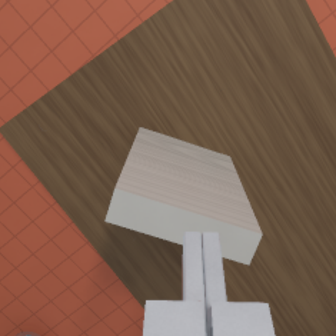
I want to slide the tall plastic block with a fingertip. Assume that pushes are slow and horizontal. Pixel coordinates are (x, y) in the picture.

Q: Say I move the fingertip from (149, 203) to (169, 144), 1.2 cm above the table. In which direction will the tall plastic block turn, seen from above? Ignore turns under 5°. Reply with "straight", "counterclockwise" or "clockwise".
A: clockwise
